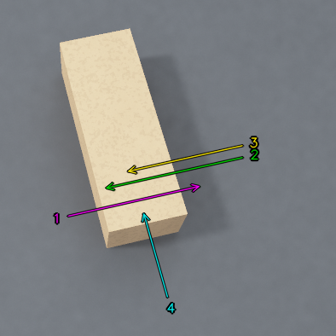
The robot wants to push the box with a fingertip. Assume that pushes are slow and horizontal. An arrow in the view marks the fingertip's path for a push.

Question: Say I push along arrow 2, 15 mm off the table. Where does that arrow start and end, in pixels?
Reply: From (242, 157) to (106, 188)

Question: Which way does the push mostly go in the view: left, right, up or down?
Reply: left

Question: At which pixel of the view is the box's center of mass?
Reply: (118, 136)

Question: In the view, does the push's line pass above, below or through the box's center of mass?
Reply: Below it

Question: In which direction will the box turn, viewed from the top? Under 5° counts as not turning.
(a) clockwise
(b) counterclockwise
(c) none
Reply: a
